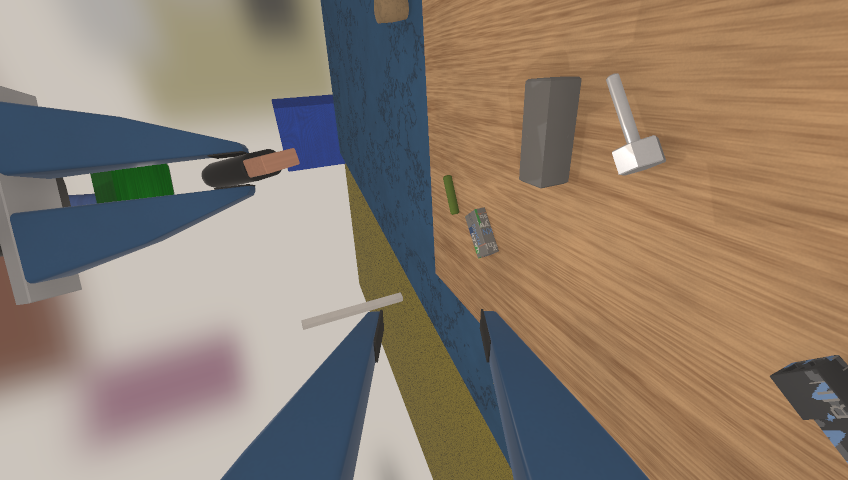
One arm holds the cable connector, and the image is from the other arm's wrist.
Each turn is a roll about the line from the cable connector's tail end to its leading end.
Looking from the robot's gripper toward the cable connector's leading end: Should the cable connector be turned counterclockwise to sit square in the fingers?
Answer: Yes
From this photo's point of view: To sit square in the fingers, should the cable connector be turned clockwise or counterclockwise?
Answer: Clockwise
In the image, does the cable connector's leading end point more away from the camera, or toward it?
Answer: Toward
